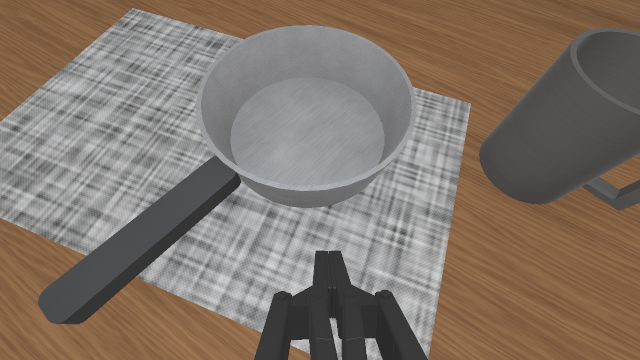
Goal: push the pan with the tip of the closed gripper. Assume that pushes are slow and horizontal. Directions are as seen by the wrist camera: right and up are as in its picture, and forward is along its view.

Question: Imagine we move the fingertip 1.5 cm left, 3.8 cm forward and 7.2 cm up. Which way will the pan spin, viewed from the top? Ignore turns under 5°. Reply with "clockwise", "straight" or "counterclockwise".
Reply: straight

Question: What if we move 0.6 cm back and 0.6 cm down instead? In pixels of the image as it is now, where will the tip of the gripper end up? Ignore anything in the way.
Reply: (328, 278)

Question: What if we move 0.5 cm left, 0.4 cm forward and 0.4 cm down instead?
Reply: (318, 269)

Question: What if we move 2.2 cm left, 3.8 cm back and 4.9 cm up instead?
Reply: (280, 177)

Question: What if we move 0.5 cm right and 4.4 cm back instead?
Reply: (343, 294)

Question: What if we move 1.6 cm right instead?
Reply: (356, 263)

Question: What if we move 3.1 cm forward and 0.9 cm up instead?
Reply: (325, 237)
